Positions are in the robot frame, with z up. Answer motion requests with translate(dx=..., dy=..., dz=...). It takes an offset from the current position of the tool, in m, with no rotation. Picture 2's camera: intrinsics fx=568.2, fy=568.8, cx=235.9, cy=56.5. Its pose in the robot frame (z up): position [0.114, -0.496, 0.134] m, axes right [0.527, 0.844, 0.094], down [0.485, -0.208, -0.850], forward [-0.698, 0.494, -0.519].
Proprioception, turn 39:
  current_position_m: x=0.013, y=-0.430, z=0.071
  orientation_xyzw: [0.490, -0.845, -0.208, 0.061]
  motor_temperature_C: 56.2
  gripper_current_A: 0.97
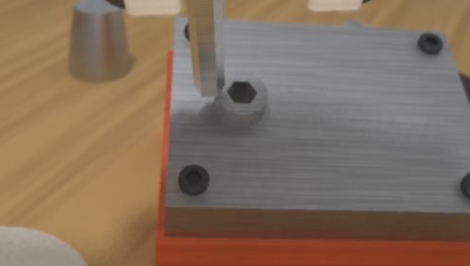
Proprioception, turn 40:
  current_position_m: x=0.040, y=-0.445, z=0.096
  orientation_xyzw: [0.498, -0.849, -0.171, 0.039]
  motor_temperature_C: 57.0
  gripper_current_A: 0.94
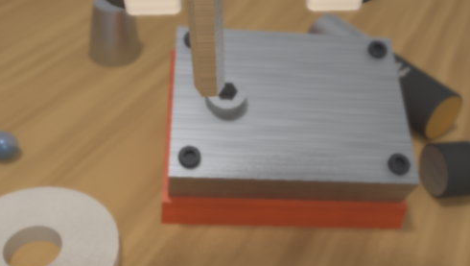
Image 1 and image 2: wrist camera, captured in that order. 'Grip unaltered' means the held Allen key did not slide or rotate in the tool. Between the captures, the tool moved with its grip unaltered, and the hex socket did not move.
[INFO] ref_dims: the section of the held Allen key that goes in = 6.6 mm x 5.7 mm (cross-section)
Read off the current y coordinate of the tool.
-0.445 m
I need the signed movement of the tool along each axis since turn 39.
x=0.027, y=-0.015, z=0.025
